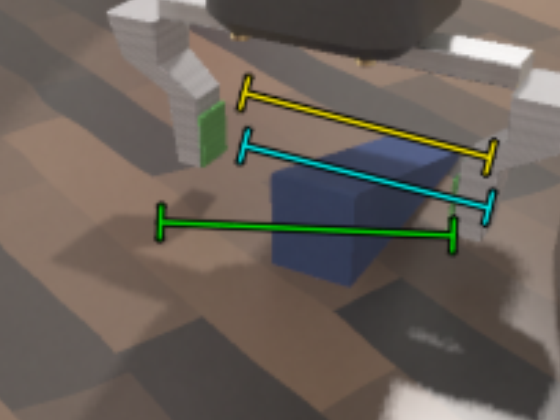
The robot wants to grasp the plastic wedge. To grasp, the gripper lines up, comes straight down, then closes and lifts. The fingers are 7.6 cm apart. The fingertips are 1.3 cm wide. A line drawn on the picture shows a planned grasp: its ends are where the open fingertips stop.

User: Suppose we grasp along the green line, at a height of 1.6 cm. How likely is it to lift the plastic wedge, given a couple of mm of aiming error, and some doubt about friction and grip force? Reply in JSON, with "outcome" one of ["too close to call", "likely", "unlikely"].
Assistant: {"outcome": "unlikely"}
